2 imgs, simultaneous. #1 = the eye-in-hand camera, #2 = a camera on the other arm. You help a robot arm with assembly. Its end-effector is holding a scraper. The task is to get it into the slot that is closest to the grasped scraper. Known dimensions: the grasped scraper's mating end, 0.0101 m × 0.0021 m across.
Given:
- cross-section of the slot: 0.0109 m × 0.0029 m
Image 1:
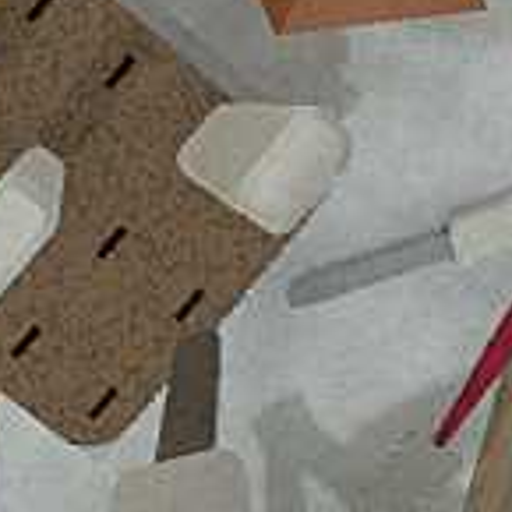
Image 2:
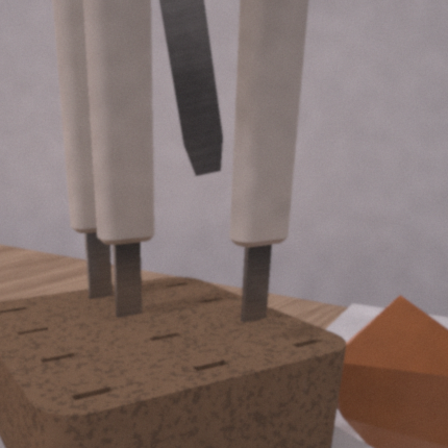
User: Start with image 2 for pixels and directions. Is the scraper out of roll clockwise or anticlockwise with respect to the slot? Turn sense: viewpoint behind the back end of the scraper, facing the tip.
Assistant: clockwise
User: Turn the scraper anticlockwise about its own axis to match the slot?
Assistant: yes
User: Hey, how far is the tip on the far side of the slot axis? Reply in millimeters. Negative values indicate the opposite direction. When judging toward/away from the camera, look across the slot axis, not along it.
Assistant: 6
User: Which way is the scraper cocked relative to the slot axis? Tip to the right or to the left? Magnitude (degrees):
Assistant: right, 11°
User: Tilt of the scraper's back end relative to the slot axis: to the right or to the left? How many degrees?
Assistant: left, 11°
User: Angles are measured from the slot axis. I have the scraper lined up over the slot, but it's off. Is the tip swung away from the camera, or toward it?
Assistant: Away from the camera.
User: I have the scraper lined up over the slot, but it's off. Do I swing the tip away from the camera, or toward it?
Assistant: Toward the camera.
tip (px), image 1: [200, 333]
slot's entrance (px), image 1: [189, 305]
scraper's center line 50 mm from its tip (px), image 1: [189, 433]
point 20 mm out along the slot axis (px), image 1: [198, 322]
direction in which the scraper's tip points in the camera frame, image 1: [0.15, -0.09, 0.98]
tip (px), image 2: [208, 173]
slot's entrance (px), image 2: [210, 365]
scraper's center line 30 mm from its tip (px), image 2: [188, 42]
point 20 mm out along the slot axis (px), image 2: [212, 299]
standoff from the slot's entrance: 52 mm
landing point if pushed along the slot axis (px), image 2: [203, 357]
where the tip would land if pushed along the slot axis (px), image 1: [175, 286]
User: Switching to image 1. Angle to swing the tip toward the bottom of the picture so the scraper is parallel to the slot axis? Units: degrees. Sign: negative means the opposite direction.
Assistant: 6
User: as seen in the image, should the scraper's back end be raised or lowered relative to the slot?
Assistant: it should be raised.
